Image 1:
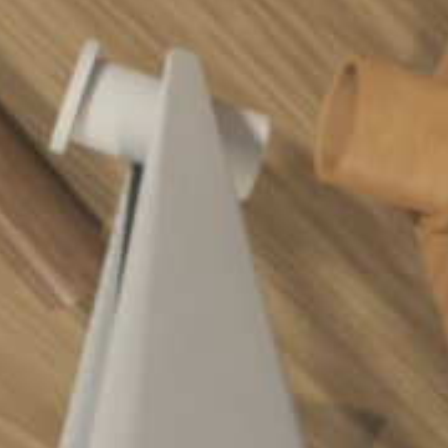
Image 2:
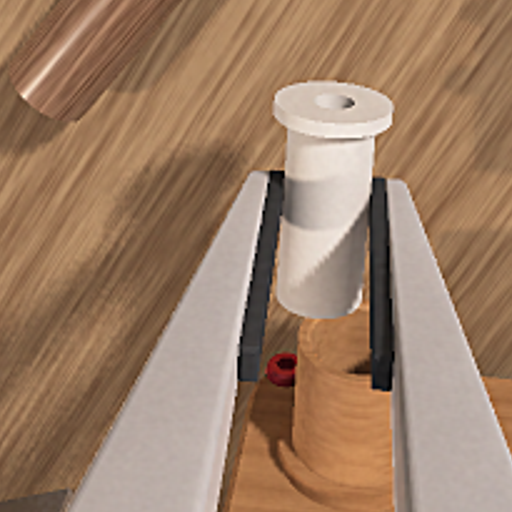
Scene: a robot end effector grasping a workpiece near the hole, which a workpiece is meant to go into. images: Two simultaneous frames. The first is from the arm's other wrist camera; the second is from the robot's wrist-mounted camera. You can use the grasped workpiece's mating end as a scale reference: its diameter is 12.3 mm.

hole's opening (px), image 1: (336, 115)
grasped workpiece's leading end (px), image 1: (255, 157)
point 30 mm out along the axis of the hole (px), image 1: (147, 57)
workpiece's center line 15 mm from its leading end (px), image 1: (158, 123)
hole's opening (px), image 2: (363, 338)
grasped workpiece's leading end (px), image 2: (318, 295)
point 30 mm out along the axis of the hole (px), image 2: (377, 154)
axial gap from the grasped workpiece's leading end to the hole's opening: 10.9 mm
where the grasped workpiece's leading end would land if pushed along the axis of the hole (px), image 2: (314, 362)
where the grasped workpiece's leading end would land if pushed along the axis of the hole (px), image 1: (326, 178)

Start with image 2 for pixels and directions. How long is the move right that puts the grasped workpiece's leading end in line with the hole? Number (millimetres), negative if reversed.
6.9

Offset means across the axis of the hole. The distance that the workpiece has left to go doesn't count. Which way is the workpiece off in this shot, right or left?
It's off to the left.

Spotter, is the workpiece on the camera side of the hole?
Yes

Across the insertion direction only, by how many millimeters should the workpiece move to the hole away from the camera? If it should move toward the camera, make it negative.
+6.6 mm

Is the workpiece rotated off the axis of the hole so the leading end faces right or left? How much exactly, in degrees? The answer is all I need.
1° left

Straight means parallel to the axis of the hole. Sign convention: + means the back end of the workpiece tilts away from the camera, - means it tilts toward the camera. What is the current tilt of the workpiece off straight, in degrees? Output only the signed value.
+4

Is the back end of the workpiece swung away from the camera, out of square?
Yes

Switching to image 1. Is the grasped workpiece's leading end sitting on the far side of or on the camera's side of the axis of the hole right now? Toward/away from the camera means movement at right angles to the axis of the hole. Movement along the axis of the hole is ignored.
camera's side

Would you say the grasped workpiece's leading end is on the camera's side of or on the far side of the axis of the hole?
camera's side

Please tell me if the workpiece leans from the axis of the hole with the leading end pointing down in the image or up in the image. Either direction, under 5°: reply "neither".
neither

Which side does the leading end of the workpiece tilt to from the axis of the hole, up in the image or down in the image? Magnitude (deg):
2° down
